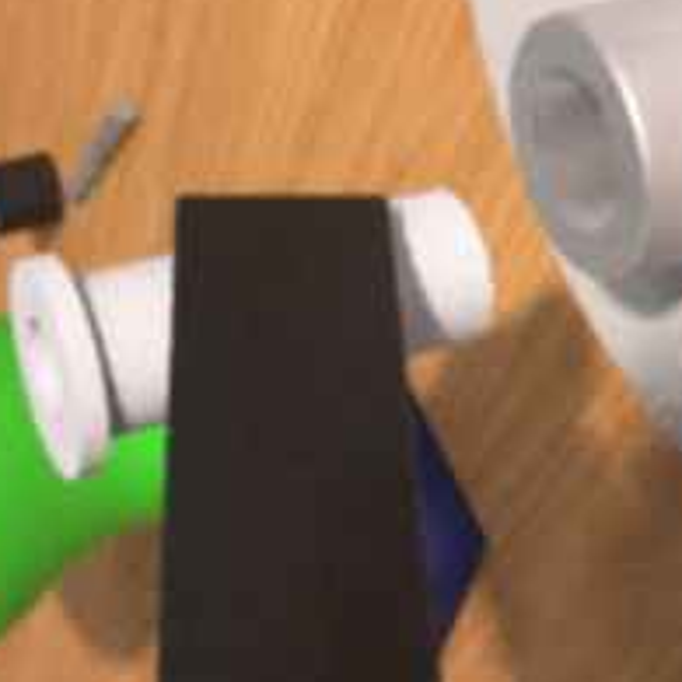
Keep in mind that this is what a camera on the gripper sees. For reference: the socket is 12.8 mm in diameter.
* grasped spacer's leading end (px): (455, 264)
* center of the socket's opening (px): (573, 149)
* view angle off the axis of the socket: 63°
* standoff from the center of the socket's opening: 10.7 mm
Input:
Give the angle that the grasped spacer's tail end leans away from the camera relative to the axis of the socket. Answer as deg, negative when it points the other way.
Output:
0
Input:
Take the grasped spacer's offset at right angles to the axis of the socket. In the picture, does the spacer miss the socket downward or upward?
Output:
It misses downward in the picture.
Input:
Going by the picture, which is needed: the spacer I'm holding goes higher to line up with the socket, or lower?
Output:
higher
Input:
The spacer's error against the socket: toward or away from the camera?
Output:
Away
